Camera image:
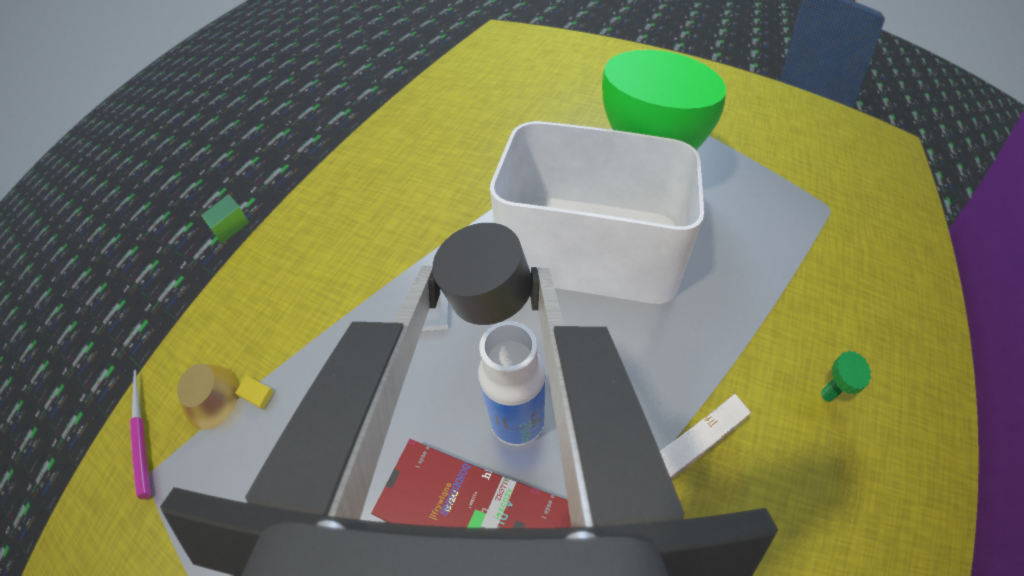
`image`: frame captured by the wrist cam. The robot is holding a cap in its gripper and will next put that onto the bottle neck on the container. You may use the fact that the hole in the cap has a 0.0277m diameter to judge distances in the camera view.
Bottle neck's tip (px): (508, 345)
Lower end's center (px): (490, 288)
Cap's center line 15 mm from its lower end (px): (479, 264)
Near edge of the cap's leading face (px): (495, 324)
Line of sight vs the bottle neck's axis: 30 deg
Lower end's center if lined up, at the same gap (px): (500, 283)
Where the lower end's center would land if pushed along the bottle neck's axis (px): (499, 349)
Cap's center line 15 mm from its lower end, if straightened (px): (487, 262)
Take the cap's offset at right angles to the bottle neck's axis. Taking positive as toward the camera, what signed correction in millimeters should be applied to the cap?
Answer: -1.5 mm
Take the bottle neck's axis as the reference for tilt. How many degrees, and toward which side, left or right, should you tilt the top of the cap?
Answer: 11 degrees, right
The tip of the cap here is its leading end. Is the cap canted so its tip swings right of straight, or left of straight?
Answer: Right
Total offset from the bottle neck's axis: 4.3 mm
